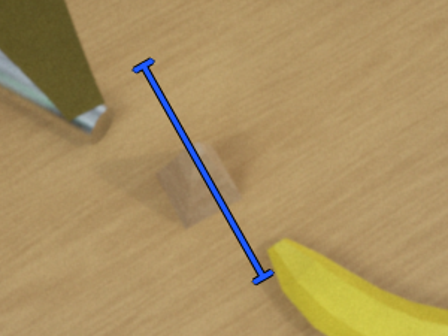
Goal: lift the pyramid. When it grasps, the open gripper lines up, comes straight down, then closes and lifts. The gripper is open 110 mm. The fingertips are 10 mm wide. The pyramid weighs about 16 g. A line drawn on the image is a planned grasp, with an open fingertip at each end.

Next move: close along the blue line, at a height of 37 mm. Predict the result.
It's held firmly, and lifts cleanly.
